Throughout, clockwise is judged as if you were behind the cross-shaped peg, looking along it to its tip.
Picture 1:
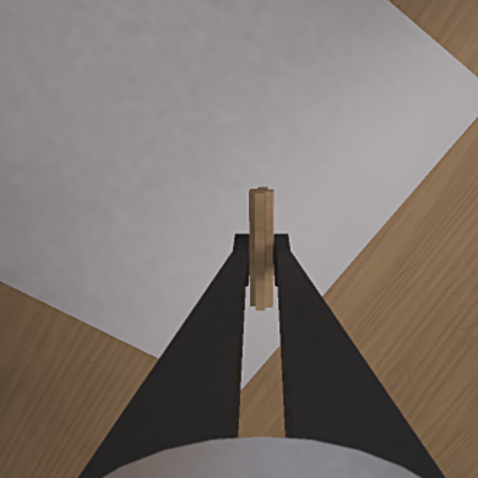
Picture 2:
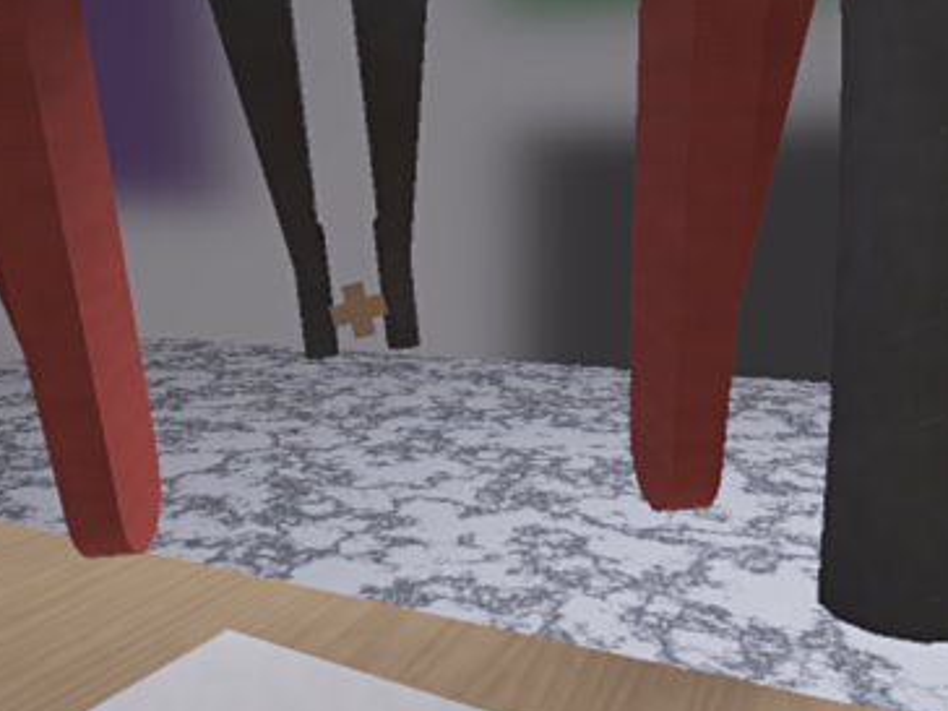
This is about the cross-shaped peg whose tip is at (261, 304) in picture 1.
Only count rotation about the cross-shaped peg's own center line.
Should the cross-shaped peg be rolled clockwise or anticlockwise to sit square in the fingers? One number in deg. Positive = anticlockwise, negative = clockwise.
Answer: 8
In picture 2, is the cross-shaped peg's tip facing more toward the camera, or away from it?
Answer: toward
